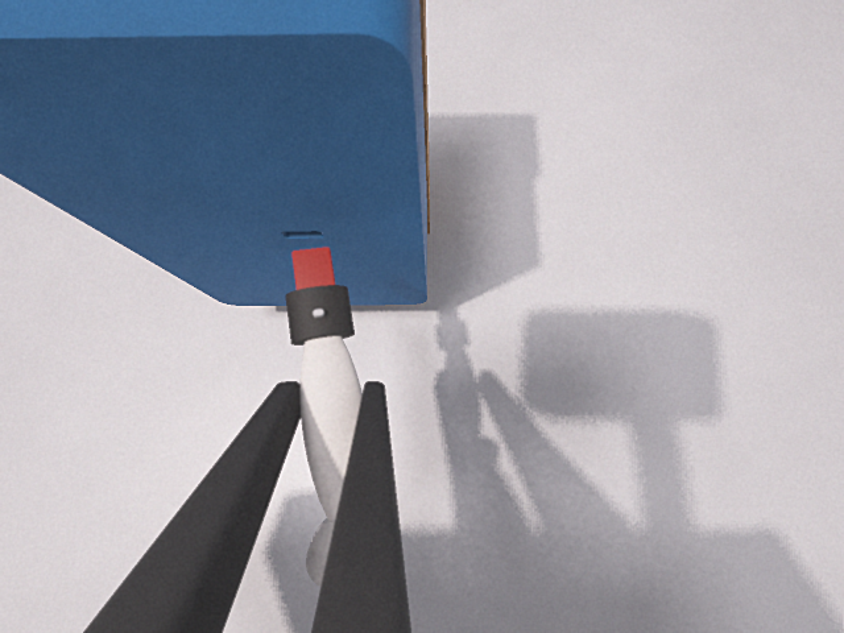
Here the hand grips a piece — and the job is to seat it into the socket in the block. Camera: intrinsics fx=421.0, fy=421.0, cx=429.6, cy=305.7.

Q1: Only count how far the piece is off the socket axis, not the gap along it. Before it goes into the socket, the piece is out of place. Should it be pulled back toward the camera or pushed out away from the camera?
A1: Pushed out
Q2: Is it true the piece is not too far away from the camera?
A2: Yes
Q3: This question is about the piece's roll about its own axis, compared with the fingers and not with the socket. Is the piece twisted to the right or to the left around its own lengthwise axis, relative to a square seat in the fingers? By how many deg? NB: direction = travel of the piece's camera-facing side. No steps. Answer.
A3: 9° right
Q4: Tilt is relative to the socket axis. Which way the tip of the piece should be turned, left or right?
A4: It should be turned to the right.
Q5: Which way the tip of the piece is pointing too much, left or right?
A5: It points too much to the left.
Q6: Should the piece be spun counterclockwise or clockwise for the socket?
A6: Counterclockwise
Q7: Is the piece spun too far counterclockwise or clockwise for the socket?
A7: Clockwise
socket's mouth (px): (302, 234)
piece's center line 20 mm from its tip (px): (324, 348)
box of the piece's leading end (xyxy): [291, 246, 330, 255]
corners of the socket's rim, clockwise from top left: (280, 231), (320, 231), (324, 237), (286, 238)
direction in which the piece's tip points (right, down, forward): [-0.19, -0.96, 0.22]
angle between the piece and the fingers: 50°
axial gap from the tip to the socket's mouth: 6.3 mm
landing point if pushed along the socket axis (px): (313, 222)
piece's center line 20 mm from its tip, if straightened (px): (303, 349)
